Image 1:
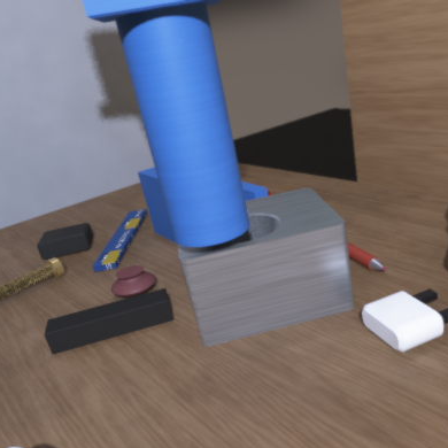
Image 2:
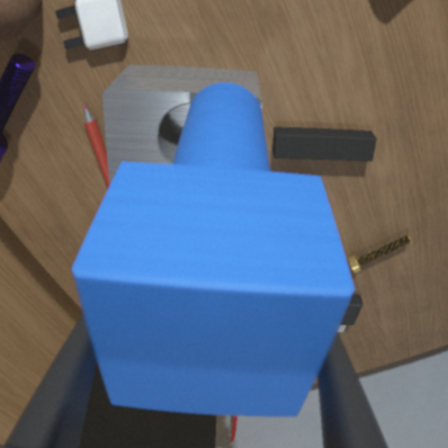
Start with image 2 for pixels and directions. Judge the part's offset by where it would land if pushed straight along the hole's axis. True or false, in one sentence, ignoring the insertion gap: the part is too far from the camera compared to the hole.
False, it is not too far from the camera.
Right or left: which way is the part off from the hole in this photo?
It's off to the right.
